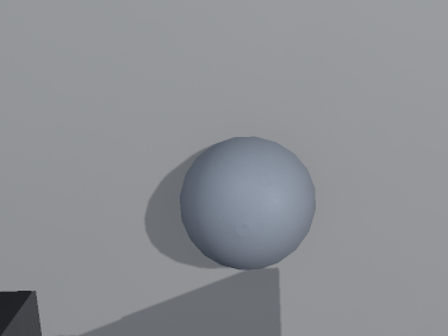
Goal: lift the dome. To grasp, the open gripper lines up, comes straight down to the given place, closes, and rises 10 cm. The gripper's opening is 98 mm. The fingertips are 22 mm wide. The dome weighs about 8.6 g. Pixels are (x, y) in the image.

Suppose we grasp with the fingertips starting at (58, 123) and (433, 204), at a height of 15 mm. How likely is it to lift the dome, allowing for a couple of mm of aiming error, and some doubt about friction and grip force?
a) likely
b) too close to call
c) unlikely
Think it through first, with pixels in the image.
Way in: clear.
The fingers overlap it by 4 mm from their tips.
They meet a corner or a slope.
That's too steep for friction to hold.
Answer: c
